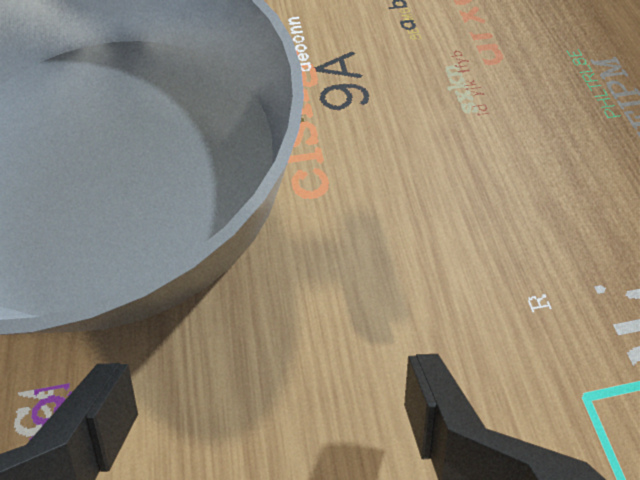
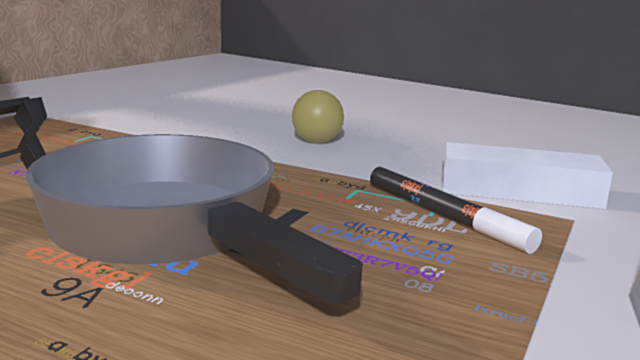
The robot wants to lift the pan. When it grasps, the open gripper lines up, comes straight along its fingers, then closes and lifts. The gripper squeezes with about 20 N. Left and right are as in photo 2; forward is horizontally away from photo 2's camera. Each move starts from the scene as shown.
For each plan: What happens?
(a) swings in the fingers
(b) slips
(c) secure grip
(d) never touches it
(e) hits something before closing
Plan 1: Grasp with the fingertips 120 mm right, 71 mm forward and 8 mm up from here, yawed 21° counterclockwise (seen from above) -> a
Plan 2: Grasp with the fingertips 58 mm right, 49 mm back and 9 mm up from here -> a
